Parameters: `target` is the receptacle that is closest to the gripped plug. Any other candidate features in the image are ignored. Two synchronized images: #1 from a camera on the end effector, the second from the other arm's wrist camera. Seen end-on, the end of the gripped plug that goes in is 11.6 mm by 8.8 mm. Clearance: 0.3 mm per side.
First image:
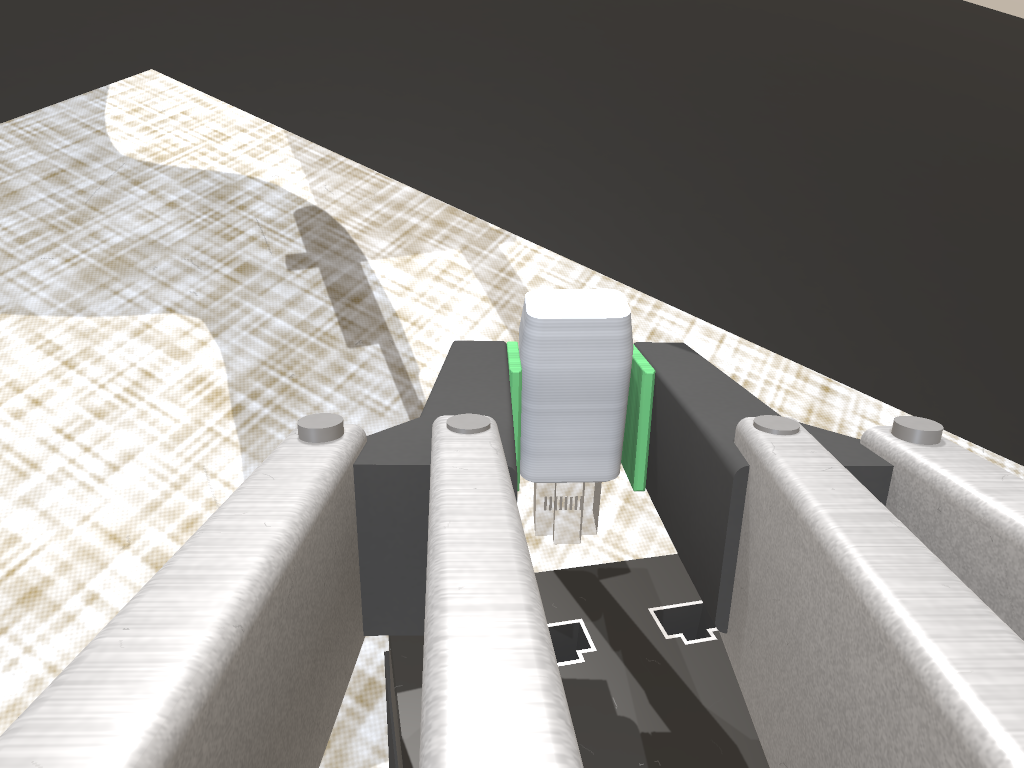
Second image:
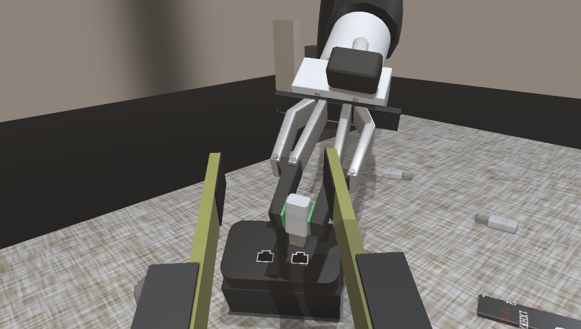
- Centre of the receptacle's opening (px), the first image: (557, 639)
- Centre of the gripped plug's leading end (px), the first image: (564, 523)
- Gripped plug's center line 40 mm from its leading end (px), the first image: (574, 339)
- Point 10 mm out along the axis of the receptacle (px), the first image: (561, 602)
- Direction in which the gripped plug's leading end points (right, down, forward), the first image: [0.00, 0.85, 0.53]
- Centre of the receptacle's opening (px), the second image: (299, 258)
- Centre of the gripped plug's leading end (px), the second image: (297, 242)
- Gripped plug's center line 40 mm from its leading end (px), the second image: (298, 206)
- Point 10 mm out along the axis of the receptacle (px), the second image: (298, 252)
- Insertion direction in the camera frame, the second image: [0.08, 0.70, 0.71]
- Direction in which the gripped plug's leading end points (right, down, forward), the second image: [-0.01, 0.77, 0.63]
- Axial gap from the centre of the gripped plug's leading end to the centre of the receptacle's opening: 27.6 mm
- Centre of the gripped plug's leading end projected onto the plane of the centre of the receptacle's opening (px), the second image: (299, 261)
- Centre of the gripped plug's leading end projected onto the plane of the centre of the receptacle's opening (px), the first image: (553, 632)

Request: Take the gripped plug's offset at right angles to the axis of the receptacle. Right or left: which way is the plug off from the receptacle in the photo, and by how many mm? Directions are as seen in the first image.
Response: Left, 0.8 mm

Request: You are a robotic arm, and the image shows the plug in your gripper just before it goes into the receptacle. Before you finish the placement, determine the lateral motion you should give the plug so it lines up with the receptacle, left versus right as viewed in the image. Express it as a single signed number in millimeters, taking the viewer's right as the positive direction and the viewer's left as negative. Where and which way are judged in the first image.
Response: +0.8 mm

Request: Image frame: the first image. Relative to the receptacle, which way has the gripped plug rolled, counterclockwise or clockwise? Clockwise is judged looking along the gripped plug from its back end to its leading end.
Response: Clockwise

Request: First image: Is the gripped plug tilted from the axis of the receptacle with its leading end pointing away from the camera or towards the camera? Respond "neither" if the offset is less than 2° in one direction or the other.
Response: Away

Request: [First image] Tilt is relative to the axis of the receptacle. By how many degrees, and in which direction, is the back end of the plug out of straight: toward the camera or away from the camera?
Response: 8°, toward the camera

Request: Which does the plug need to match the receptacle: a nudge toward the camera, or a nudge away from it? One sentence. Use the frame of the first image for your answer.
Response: It needs a nudge toward the camera.

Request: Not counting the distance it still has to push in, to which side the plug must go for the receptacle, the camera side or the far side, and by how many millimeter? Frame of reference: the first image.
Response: To the camera side, 1.8 mm.

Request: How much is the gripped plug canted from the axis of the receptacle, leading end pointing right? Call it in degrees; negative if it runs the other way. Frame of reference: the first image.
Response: 2

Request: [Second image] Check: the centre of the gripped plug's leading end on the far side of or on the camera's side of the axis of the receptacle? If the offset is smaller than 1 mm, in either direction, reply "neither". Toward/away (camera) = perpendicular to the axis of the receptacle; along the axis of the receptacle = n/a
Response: Camera's side

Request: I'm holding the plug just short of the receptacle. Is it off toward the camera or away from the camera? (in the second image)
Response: It's off toward the camera.
